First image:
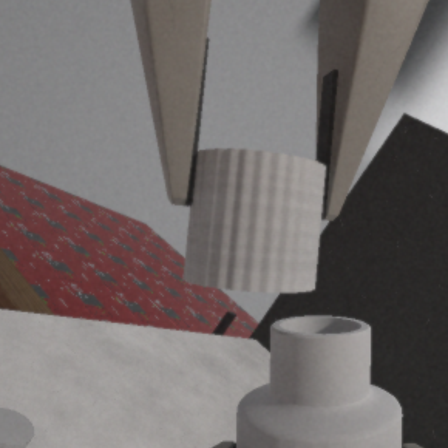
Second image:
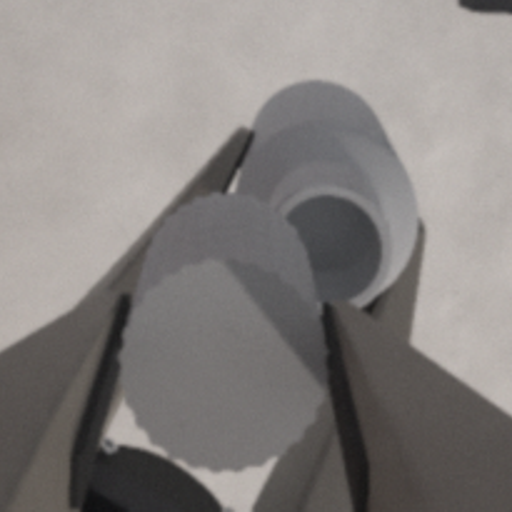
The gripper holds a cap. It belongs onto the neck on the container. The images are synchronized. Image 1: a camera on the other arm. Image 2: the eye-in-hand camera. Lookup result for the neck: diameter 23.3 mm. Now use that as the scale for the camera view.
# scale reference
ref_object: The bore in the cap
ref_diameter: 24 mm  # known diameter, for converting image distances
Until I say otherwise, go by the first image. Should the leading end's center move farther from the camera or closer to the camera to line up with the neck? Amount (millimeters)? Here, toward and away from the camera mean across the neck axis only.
Farther, 7.5 mm
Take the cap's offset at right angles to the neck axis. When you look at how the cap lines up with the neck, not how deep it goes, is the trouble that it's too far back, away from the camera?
No
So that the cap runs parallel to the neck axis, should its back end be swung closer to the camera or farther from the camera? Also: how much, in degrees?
Closer, 0.2°
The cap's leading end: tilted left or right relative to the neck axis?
Left
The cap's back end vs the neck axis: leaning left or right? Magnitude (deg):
Right, 4.3°
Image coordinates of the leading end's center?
[250, 282]
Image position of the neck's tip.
[320, 324]
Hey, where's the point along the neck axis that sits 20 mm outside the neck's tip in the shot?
[321, 239]
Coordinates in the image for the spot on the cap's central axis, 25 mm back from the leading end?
[261, 167]
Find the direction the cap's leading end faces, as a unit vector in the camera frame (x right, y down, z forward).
[-0.09, 1.00, -0.04]
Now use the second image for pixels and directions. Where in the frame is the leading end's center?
[226, 275]
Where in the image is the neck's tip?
[328, 248]
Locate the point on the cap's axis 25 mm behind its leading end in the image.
[223, 359]
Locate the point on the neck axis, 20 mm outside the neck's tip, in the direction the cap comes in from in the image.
[335, 299]
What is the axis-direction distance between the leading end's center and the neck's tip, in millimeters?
10.6 mm
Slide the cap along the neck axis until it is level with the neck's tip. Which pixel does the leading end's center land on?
[232, 251]
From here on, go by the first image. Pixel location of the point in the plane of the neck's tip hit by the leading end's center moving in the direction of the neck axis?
[249, 332]
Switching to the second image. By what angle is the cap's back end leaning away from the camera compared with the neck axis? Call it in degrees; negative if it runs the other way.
1.2
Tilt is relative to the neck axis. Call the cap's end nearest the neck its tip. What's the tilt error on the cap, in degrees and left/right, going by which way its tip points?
4.2° left
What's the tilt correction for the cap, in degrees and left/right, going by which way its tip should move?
4.2° right
